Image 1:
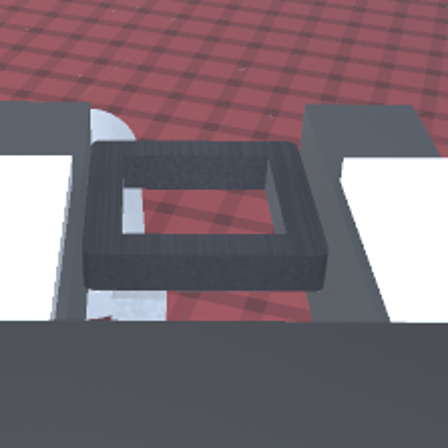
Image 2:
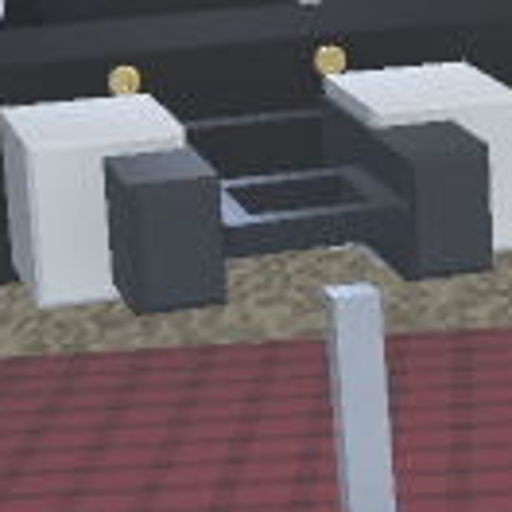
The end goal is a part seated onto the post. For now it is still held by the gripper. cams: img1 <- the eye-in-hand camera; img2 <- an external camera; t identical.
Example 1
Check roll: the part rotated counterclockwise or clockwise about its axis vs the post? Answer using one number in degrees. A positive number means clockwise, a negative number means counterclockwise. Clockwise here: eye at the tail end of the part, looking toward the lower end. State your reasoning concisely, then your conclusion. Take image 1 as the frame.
Across its lower end, its midline runs from [88, 226] to [307, 228]
Matched to the post, that would run from [88, 225] to [308, 229]
So it's rolled about 1° counterclockwise
So: -1

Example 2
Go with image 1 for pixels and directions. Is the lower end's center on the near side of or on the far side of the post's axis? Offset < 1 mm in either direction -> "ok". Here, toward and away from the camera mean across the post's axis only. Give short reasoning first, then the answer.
Image 1: lower end at [198, 227], post at [139, 282]
Image 2: lower end at [298, 226], post at [351, 290]
Let g be the gap along the axis, d the offset away from image 1's camera, and s the offset to the right in image 1
s ≈ 7.0 mm
In image 1 it looks 6.7 mm out along the axis: 0.78 g + 0.62 d - 0.02 s = 6.7
In image 2 it looks 9.8 mm out along the axis: 0.97 g - 0.22 d - 0.05 s = 9.8
Solving: g = 10.1 mm, d = -1.7 mm
So: Near side

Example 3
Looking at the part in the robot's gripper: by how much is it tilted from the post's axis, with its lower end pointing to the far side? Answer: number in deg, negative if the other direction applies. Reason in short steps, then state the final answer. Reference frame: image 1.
If it were straight, the part would be seen about 55° from end-on
It's seen about 58° from end-on
Its tail end leans 58 - 55 = 3° to the far side, so its lower end points to the near side
So: -3

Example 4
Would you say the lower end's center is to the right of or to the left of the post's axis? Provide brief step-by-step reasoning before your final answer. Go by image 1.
Lower end at [198, 227], post at [139, 282]
Gap along the axis ≈ 10.0 mm
Pushed straight on, it lands at [194, 292]
Its miss has a component of 54.7 px right
Scale that way ≈ 7.85 px/mm
Offset = 54.7 / 7.85 = 7.0 mm
So: Right

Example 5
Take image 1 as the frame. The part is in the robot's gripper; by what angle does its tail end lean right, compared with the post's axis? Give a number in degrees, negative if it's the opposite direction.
-1

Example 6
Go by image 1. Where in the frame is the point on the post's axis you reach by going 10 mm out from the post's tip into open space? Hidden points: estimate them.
[141, 217]

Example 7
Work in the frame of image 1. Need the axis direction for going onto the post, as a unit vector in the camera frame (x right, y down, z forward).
[-0.02, 0.83, 0.55]

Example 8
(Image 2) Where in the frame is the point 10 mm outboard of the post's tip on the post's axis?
[346, 223]

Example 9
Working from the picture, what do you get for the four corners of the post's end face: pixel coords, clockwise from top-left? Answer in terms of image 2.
[323, 288], [368, 282], [379, 292], [334, 298]

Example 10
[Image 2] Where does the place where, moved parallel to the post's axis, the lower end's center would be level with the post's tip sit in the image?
[303, 293]
